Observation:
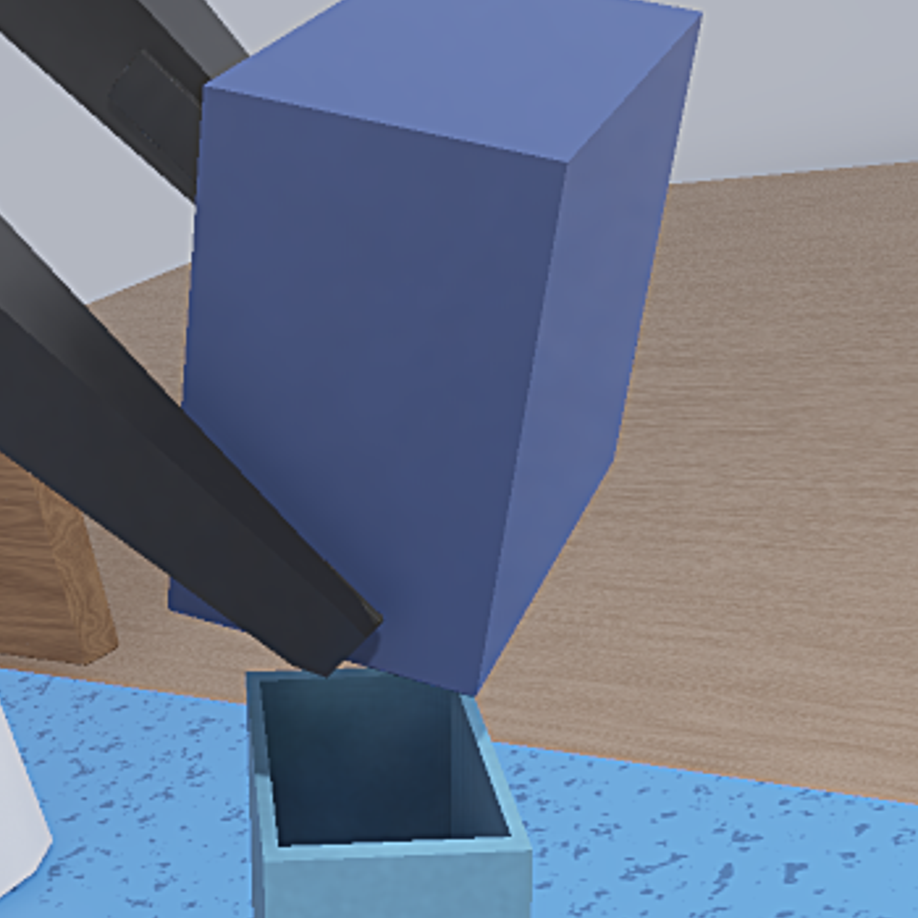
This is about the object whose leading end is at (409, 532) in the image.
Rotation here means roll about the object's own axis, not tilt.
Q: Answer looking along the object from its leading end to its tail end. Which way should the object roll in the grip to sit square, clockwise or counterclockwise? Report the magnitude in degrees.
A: Counterclockwise, 1 degree

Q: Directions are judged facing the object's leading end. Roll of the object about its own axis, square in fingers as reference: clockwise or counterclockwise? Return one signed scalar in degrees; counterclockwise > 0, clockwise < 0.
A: -1

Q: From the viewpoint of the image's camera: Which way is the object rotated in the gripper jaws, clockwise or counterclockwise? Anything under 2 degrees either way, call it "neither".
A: neither
